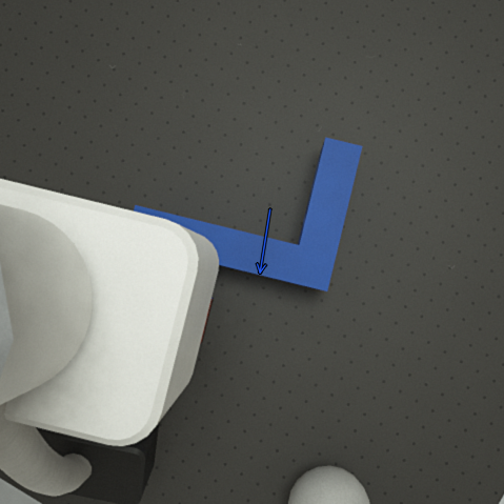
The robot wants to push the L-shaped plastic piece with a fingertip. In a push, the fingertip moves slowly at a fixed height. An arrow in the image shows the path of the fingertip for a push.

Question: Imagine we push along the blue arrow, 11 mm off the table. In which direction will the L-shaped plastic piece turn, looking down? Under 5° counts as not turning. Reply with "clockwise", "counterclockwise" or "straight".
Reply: straight
